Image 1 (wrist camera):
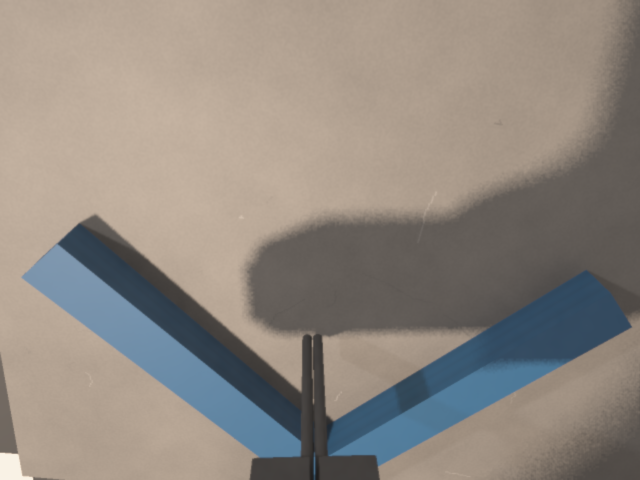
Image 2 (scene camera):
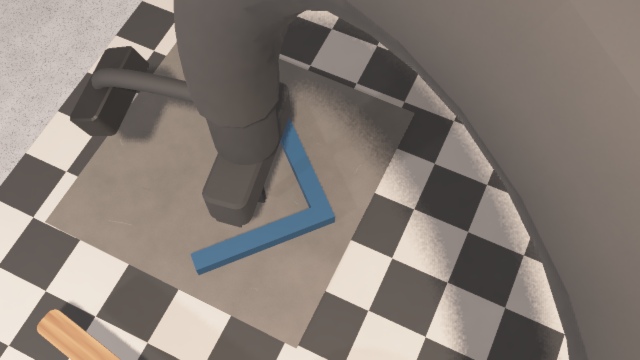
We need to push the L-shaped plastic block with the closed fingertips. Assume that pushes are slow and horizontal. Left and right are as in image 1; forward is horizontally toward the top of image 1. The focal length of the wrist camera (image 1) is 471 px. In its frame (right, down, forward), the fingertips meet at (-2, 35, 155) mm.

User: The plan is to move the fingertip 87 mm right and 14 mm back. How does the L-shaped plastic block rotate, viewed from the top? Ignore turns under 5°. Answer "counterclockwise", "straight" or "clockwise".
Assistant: clockwise
